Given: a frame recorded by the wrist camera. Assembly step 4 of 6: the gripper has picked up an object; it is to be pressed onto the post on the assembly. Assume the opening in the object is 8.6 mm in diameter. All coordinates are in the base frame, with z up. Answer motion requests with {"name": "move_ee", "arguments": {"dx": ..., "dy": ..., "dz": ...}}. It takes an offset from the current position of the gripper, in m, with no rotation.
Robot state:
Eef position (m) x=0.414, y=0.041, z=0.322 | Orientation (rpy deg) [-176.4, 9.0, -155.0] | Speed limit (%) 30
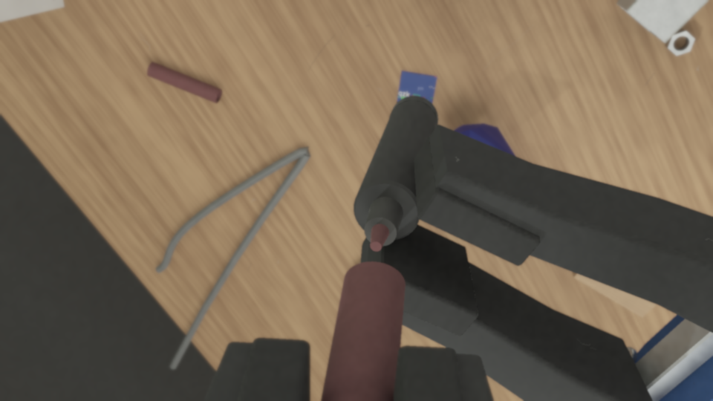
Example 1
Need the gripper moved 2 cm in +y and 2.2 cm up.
{"name": "move_ee", "arguments": {"dx": 0.000, "dy": 0.020, "dz": 0.022}}
